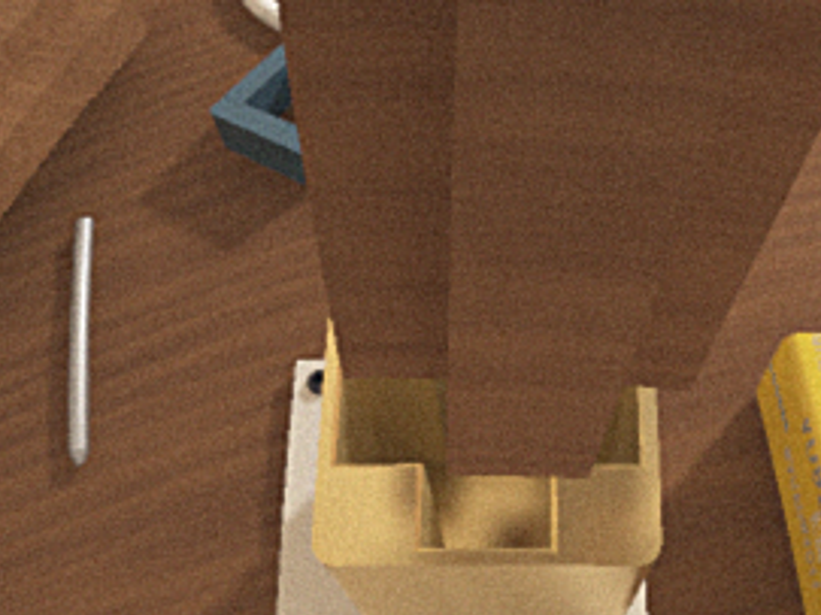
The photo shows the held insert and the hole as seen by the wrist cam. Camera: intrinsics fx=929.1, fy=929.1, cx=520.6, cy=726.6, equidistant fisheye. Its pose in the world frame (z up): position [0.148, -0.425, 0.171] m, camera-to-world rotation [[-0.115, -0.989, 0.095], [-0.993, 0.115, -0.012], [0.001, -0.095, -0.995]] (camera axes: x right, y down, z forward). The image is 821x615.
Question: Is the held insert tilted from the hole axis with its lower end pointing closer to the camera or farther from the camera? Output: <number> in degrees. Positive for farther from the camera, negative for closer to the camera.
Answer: -3
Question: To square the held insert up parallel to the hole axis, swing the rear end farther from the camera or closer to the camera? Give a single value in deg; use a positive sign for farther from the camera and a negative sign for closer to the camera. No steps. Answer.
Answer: -3
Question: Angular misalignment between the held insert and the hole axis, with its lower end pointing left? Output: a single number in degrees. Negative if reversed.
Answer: 5
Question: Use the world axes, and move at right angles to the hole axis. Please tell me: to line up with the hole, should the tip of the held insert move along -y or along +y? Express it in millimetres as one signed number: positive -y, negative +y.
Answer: -4.0
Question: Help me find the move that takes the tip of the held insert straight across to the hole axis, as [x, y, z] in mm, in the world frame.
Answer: [0.1, 4.0, 0.0]
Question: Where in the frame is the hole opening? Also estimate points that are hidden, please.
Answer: [487, 403]
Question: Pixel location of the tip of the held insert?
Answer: [517, 324]
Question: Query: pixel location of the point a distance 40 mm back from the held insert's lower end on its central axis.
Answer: [557, 55]
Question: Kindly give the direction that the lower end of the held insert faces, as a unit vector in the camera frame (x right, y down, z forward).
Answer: [-0.08, 0.15, 0.99]
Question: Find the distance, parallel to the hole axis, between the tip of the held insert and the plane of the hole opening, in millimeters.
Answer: 20.5 mm
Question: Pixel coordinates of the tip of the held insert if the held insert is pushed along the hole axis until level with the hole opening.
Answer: [518, 401]
